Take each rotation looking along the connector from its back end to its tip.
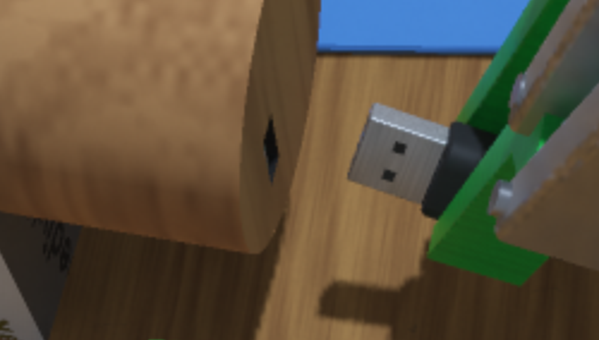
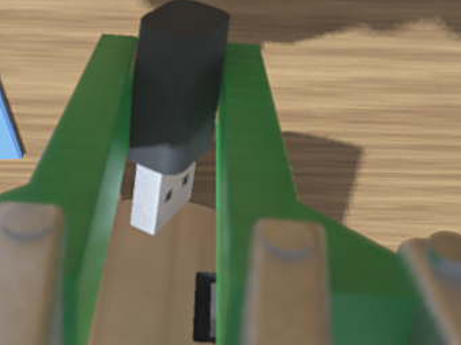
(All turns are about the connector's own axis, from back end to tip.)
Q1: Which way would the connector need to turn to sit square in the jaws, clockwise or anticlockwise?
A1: Anticlockwise
